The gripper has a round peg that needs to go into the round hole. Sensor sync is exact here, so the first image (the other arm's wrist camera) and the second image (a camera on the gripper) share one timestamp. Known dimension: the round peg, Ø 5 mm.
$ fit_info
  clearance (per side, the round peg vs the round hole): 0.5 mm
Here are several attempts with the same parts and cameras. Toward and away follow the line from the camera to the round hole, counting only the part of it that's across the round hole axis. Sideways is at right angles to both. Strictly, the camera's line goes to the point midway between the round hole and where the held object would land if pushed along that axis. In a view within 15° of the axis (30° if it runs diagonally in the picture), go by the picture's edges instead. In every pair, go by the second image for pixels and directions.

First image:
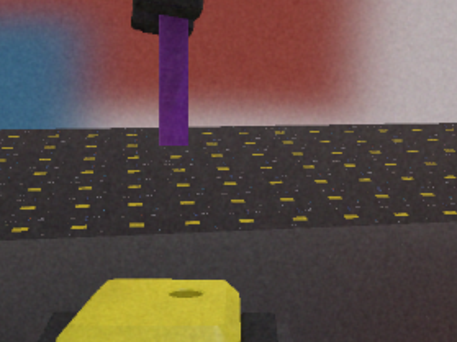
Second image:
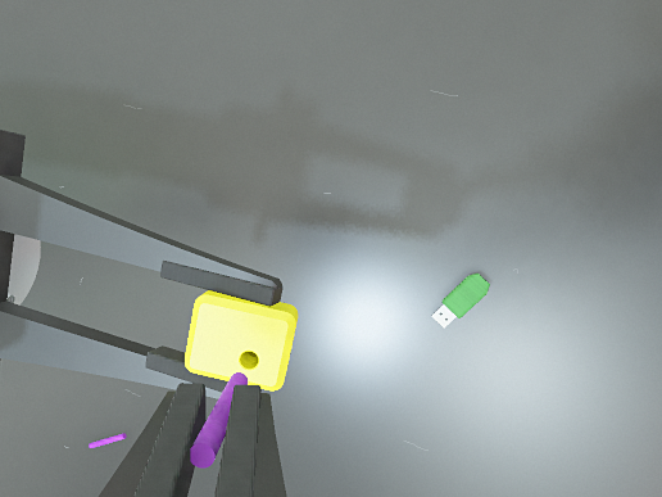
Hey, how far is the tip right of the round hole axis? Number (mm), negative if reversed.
+0.2
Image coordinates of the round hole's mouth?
x=249, y=360

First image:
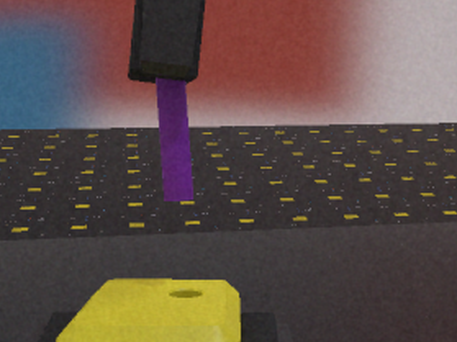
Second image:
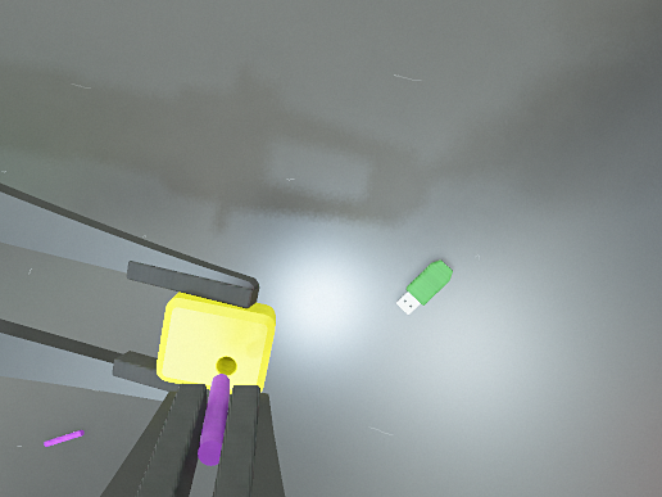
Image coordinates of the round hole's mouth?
x=226, y=366

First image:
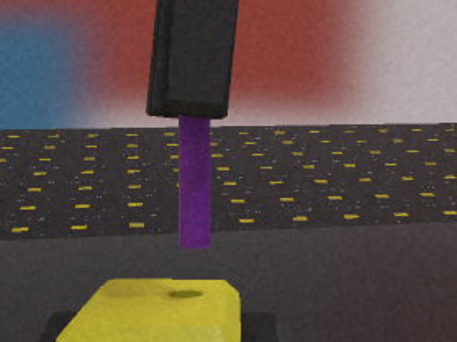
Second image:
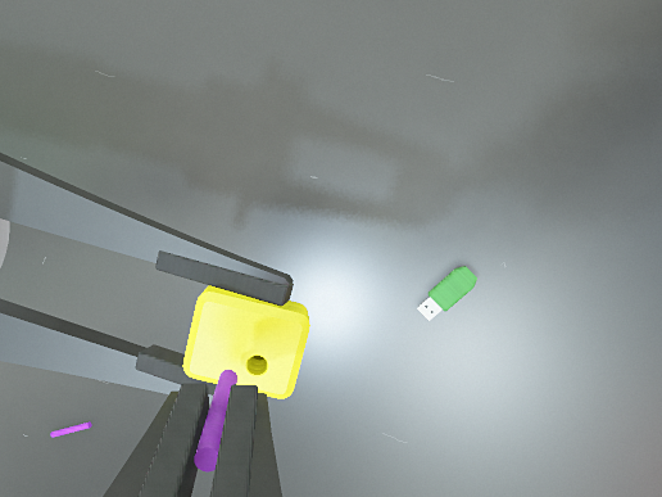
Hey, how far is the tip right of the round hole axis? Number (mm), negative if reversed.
-6.8
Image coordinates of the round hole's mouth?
x=256, y=365
